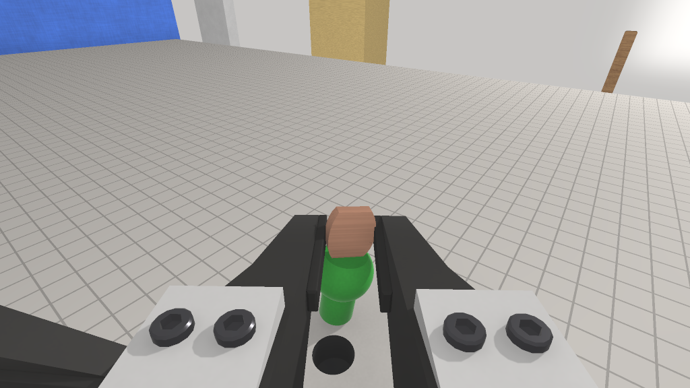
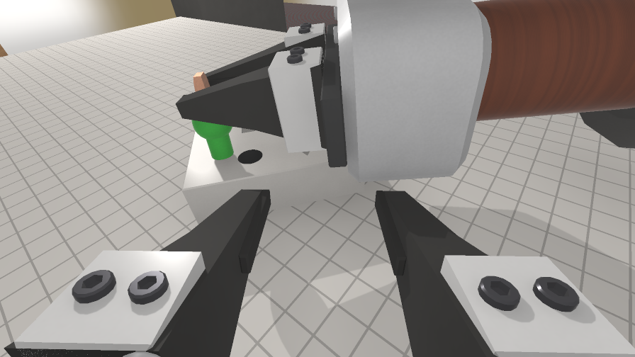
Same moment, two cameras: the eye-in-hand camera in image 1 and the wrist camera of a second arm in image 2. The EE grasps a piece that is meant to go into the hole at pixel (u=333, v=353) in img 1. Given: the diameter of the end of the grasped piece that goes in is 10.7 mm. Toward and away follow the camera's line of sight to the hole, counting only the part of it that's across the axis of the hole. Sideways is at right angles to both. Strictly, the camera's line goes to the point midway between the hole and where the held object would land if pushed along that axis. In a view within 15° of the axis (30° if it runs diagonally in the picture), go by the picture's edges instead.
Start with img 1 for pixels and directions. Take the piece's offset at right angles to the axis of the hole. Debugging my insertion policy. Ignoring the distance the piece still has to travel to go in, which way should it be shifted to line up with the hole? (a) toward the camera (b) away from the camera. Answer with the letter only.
a
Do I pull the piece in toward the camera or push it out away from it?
Pull it in toward the camera, 13.4 mm.
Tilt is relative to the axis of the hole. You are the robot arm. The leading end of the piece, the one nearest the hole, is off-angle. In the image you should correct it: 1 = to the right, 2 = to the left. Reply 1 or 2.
1
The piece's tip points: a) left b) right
a
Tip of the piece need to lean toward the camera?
No
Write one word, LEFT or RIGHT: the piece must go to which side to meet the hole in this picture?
LEFT
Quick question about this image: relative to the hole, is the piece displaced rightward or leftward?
It's displaced rightward.
